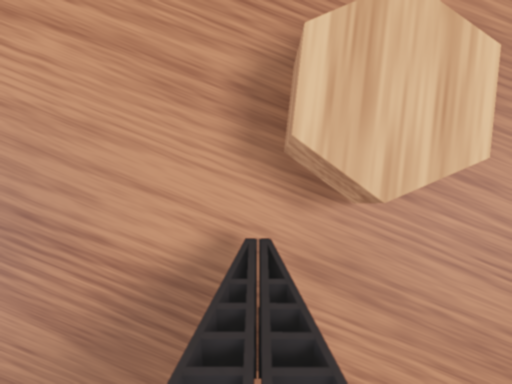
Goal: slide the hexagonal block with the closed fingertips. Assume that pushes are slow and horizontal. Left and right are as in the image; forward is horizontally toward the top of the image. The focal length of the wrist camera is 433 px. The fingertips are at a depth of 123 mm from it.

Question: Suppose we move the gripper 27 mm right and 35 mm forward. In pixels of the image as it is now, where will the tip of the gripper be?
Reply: (350, 139)

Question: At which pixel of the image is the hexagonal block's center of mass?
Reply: (378, 105)

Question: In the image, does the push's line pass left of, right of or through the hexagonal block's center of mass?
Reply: Through it

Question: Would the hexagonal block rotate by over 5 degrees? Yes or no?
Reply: No

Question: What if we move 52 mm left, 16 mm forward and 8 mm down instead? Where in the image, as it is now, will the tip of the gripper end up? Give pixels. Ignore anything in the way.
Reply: (87, 207)

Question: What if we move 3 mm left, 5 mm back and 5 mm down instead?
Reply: (247, 275)
